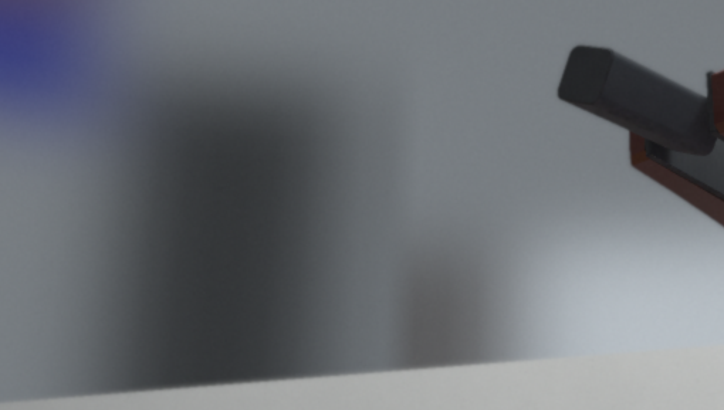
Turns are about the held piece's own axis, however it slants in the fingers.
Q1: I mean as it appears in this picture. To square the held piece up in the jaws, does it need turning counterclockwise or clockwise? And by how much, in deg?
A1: 28° counterclockwise

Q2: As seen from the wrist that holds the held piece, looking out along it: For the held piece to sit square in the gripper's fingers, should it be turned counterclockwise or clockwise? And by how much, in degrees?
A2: 28° clockwise

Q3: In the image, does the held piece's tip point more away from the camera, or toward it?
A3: toward

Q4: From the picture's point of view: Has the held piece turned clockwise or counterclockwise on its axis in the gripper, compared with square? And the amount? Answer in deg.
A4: 28° clockwise
